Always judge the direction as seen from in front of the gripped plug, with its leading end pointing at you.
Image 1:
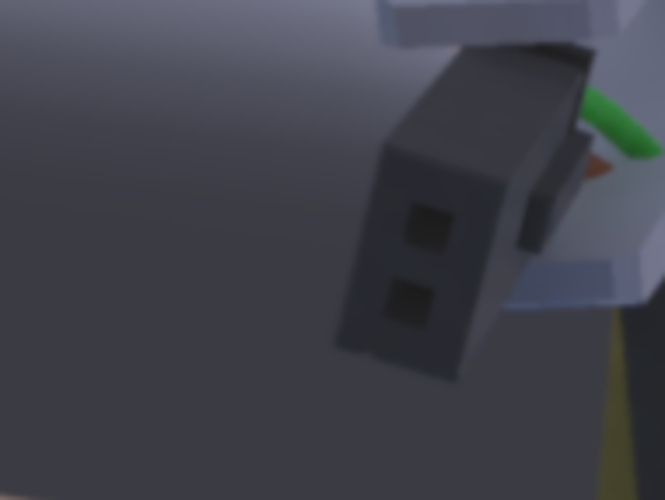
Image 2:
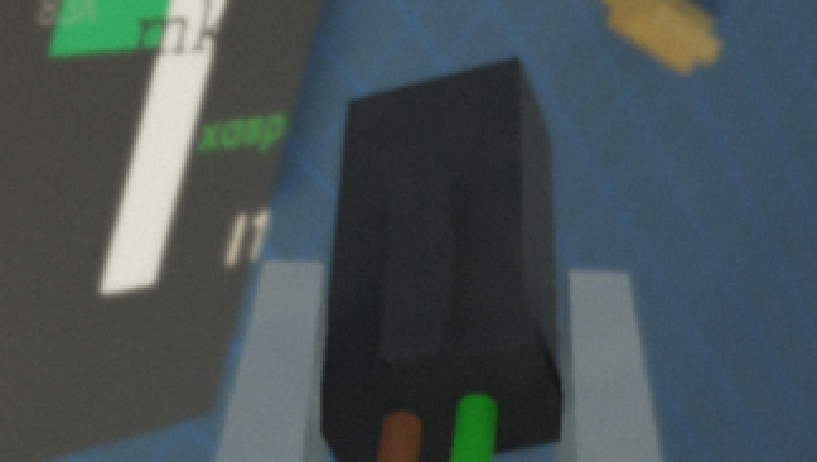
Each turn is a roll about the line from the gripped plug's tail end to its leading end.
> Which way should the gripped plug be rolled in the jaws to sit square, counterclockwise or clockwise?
counterclockwise
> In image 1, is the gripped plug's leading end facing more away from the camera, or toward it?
toward
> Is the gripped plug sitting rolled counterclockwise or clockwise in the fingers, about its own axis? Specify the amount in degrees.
clockwise, 20 degrees
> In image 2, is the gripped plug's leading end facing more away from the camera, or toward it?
away
